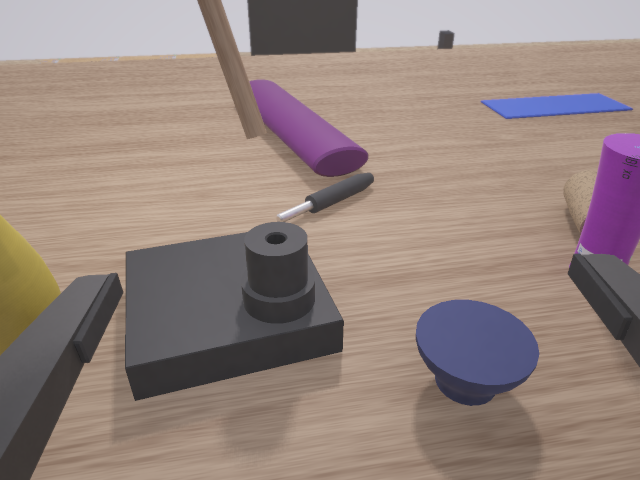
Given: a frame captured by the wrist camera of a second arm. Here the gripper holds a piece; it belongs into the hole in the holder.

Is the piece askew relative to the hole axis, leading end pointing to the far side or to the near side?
Near side

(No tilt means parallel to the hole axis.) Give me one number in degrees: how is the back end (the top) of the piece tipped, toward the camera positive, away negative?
-16.0°

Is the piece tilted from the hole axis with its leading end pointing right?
Yes

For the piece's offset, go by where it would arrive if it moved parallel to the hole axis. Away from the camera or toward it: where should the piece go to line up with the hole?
Away from it

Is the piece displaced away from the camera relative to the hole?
No
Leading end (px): (256, 135)
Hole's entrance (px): (276, 238)
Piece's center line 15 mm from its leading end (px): (234, 71)
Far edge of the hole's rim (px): (275, 232)
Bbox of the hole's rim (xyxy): [266, 232, 285, 243]
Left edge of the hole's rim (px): (266, 238)
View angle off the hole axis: 57.1°
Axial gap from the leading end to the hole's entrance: 29.4 mm
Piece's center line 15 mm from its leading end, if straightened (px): (252, 70)
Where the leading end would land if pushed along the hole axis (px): (264, 240)
